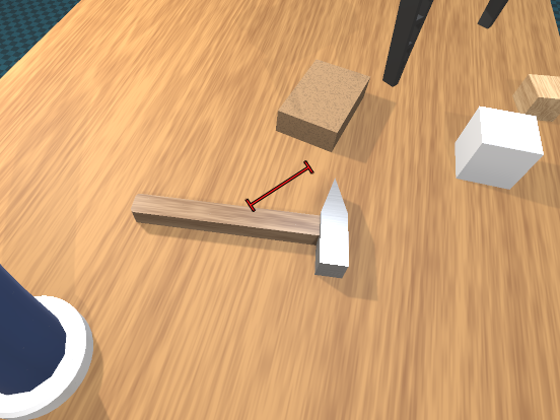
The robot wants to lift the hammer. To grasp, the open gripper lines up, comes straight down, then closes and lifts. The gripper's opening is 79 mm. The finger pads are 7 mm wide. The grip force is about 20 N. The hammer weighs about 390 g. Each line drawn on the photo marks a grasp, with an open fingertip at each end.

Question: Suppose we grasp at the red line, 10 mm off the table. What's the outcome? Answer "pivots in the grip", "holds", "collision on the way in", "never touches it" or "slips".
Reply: never touches it
